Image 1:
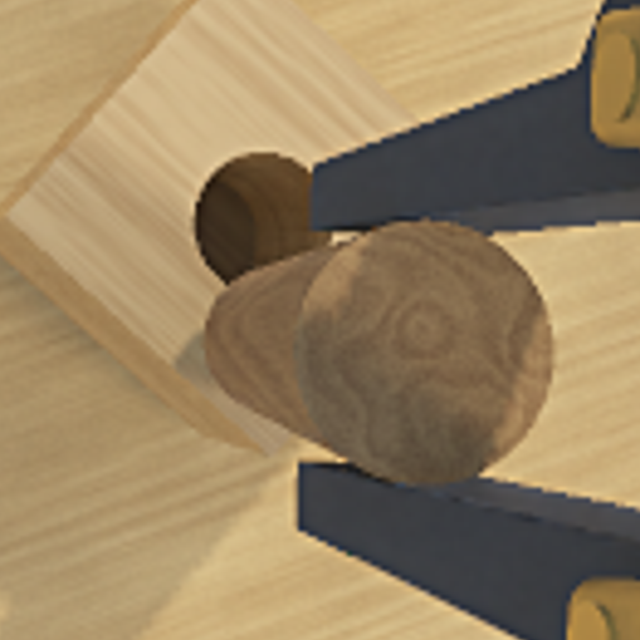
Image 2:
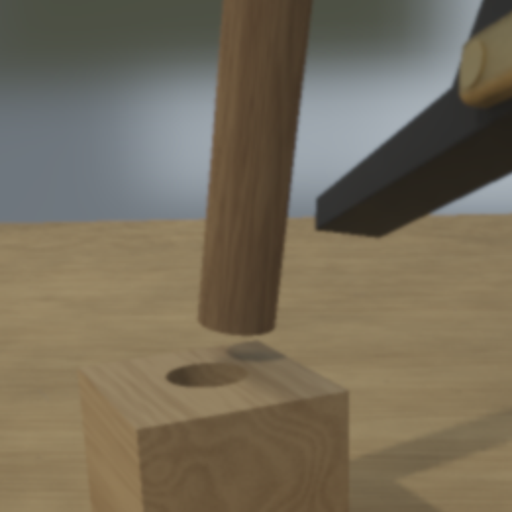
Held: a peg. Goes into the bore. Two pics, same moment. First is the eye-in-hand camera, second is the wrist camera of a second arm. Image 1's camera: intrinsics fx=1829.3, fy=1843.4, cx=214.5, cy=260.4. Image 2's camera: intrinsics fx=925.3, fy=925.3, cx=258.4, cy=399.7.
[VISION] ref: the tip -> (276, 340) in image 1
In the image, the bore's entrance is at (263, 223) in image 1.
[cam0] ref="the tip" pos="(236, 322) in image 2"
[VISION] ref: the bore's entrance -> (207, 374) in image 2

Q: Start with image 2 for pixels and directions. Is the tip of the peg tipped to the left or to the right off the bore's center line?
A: Left
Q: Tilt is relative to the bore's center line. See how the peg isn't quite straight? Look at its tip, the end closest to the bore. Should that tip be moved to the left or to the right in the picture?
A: Right
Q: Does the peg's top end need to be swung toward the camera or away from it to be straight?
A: The top end needs to be swung away from the camera.
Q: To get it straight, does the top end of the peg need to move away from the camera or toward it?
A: Away
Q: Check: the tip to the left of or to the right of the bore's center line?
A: Right
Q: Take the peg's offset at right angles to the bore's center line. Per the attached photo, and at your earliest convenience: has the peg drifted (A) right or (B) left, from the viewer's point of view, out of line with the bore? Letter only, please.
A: A
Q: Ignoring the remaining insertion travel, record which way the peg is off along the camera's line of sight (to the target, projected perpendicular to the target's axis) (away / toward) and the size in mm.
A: Away, 12.9 mm
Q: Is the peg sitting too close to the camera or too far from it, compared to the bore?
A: Too far
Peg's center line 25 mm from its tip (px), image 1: (298, 342)
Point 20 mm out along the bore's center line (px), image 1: (304, 215)
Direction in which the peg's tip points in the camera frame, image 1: [-0.07, 0.03, 1.00]
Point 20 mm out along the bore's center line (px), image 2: (202, 285)
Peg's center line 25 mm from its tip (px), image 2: (246, 215)
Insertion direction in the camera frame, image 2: [0.03, 0.95, 0.33]
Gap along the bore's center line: 8.2 mm
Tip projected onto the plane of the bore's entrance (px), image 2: (237, 356)
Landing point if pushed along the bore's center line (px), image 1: (260, 339)
